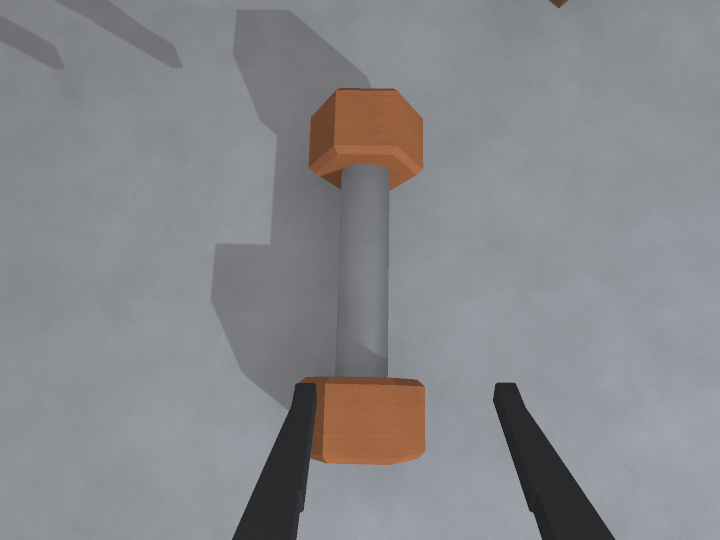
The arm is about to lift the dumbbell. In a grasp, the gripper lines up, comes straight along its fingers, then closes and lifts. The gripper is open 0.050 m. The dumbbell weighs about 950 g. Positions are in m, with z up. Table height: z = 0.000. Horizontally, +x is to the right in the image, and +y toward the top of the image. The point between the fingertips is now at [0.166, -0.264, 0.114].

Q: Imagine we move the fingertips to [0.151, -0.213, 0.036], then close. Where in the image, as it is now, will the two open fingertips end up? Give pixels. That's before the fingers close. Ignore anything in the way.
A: [302, 278] and [412, 277]

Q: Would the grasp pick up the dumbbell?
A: No

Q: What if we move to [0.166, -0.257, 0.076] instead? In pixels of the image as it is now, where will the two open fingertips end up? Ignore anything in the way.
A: [328, 371] and [467, 371]

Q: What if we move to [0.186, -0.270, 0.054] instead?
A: [383, 409] and [510, 408]
